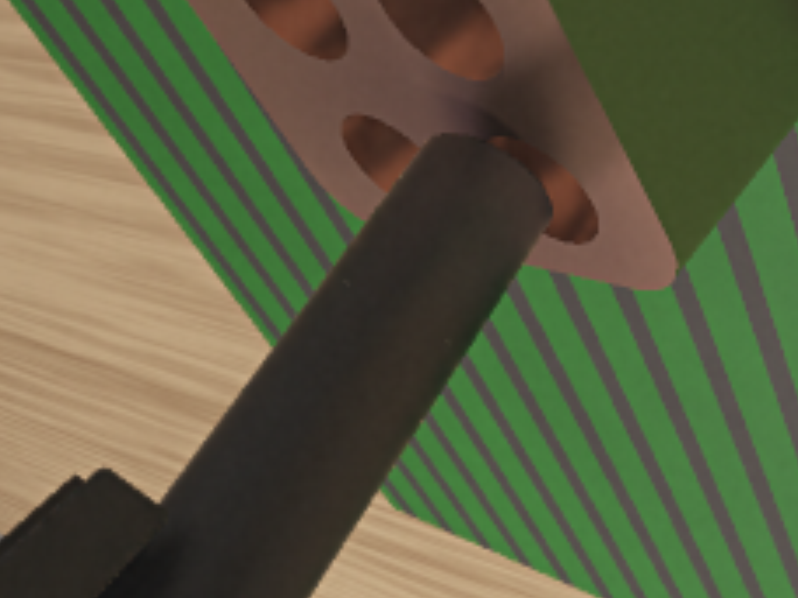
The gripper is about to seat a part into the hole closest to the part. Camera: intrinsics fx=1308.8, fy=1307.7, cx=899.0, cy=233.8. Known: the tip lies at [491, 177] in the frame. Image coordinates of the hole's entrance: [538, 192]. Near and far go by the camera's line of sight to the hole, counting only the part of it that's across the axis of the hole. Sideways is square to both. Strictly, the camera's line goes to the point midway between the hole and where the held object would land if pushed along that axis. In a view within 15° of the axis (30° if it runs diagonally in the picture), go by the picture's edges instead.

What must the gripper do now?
Swing the part's tail end 8 deg left, pivoting on its tip. Shift the part 5.1 mm right. Then guide it straight in.
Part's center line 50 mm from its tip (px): [226, 564]
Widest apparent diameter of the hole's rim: 146 px
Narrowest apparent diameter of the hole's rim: 67 px
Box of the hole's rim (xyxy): [479, 136, 598, 244]
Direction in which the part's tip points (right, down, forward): [0.34, -0.77, 0.54]
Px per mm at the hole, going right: 8.6
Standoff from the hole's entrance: 2.7 mm
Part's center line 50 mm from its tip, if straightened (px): [159, 522]
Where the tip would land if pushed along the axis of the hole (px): [506, 162]
